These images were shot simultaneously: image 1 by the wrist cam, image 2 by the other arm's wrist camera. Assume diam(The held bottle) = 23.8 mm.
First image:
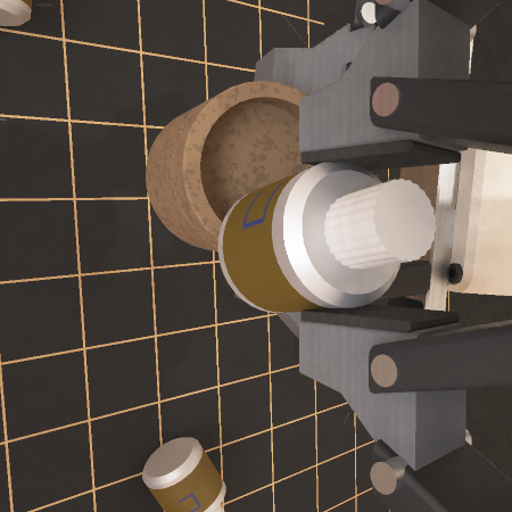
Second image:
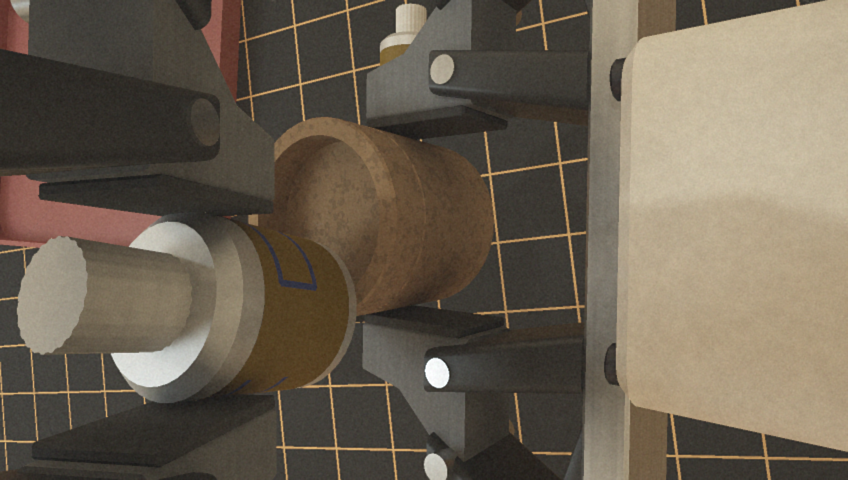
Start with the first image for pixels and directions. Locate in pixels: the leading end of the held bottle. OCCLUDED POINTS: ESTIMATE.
(271, 251)
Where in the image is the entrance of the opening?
(273, 171)
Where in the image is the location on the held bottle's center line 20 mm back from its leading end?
(329, 237)
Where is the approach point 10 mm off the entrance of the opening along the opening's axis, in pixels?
(294, 168)
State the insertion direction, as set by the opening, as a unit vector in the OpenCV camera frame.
[-0.52, -0.07, 0.85]
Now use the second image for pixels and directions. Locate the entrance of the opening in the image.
(313, 219)
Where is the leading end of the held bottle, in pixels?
(303, 312)
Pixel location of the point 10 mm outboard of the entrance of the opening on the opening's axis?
(265, 217)
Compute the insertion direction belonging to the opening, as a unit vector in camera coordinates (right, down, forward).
[0.55, 0.00, 0.83]
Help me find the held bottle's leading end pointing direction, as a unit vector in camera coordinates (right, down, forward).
[0.45, 0.18, 0.87]
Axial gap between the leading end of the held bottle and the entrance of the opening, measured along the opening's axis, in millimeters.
2 mm
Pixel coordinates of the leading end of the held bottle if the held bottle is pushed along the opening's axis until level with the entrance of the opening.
(313, 311)
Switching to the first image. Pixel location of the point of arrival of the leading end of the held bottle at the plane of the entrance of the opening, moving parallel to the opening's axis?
(267, 250)
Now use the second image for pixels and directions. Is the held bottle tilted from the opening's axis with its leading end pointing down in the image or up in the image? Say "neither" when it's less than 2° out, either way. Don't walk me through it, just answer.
Down
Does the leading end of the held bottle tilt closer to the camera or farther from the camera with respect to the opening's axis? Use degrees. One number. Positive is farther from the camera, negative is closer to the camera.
7
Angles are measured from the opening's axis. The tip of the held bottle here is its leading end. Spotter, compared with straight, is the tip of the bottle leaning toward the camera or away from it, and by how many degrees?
Away from the camera, 7°
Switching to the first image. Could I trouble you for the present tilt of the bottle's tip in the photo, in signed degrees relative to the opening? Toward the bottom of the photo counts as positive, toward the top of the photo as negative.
+9°
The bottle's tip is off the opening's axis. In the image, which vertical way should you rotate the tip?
Up
